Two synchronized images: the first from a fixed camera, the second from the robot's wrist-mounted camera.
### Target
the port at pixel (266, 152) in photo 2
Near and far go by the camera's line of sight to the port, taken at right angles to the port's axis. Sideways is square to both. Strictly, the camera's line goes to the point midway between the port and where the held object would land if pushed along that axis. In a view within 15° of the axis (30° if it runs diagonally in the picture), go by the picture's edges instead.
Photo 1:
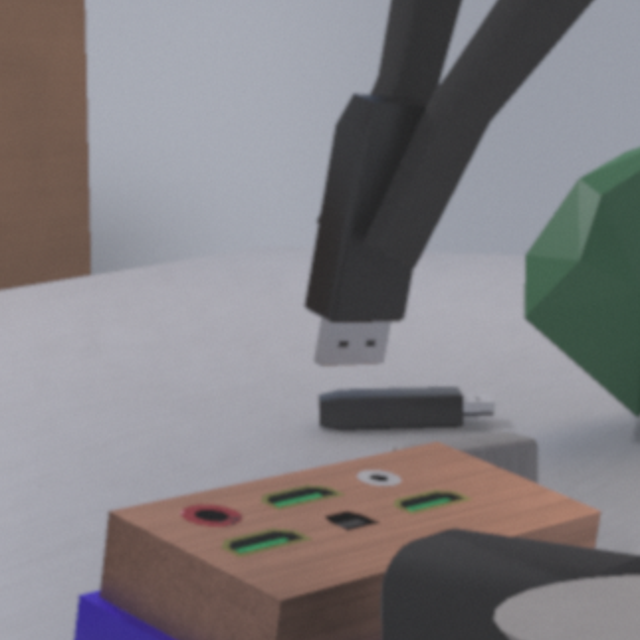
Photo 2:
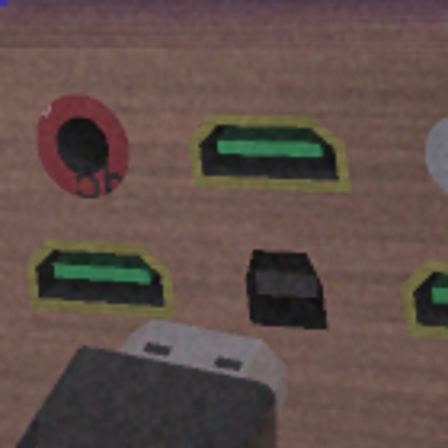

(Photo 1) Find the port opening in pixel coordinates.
(299, 496)

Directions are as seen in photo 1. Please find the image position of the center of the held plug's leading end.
(346, 361)

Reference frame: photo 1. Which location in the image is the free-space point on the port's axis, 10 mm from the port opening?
(305, 445)

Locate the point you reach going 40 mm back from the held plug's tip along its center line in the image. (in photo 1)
(383, 151)

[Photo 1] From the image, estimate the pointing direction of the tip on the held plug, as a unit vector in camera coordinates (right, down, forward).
[-0.20, 0.96, 0.19]

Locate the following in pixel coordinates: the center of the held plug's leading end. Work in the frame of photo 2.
(207, 353)

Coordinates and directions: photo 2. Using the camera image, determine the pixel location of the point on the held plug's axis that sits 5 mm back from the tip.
(190, 389)

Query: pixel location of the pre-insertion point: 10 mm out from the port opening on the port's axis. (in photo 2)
(236, 197)

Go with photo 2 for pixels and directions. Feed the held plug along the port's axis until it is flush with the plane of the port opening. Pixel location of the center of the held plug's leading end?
(297, 202)

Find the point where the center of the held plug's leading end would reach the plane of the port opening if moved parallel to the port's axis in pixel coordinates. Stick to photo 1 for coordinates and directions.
(327, 502)

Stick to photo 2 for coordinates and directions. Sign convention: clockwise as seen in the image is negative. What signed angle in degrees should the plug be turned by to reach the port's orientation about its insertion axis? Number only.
8

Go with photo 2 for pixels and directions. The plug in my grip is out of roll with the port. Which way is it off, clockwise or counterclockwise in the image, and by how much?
Clockwise, by 8°.

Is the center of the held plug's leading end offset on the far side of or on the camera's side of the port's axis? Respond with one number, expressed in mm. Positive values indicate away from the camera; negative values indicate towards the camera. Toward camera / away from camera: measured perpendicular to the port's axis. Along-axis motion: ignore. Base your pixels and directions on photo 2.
2

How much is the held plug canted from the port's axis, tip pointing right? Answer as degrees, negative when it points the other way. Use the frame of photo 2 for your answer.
-2

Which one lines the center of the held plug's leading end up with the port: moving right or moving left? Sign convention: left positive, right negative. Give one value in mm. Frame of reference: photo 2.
5

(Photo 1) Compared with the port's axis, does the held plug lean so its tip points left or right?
Left

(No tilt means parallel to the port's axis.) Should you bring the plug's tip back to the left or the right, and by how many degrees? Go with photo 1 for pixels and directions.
The right, 2°
